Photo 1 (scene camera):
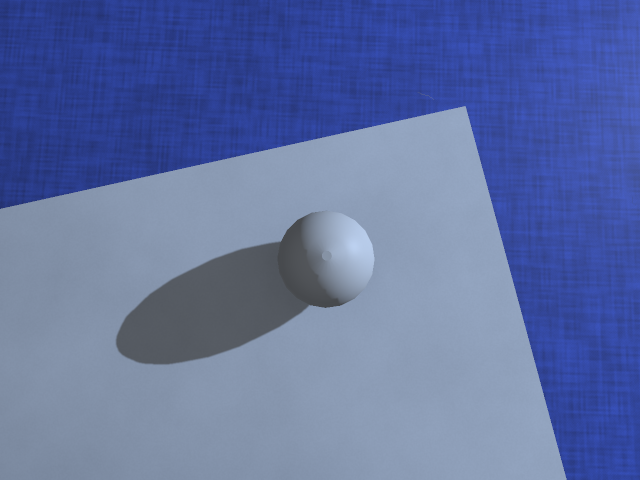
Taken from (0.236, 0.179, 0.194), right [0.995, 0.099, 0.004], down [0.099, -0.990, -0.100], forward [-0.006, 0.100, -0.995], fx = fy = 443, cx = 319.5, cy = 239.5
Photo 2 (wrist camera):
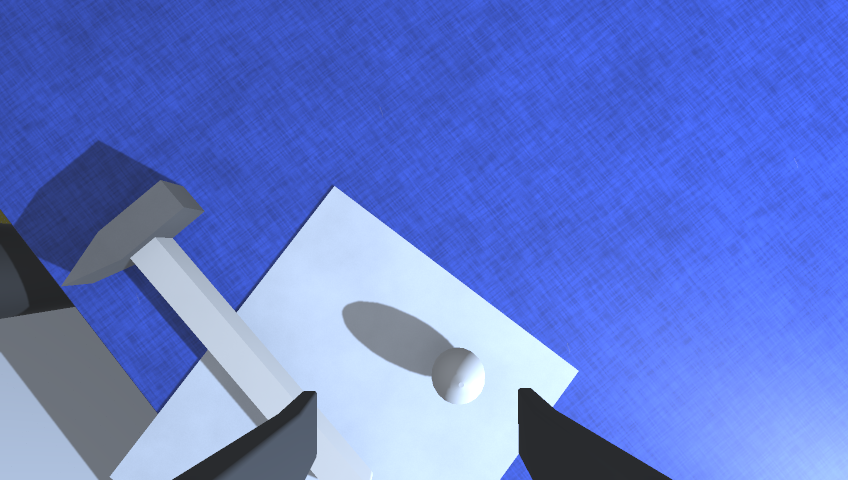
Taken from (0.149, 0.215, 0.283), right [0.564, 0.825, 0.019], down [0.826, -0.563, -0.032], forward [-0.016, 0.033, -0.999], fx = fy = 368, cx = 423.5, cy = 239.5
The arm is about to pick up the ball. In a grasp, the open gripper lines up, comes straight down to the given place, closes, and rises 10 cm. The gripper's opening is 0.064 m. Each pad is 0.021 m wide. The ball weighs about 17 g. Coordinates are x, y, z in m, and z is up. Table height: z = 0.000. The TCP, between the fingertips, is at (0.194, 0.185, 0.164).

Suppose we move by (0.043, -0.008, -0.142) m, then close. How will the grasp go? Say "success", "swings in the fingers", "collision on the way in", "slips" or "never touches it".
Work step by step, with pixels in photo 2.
Open fingertips: (397, 387) and (488, 386)
Their height above the table: 0.023 m
Way in: clear.
The fingers overlap it by 0.015 m from their tips.
Width at the pads: 0.036 m
Once gripped, the pads press on it about 10° from head-on.
Weight: about 17 g
Center of mass: (458, 375), 0.006 m horizontally from the middle of where it's gripped
The pads can hold that.
Answer: success
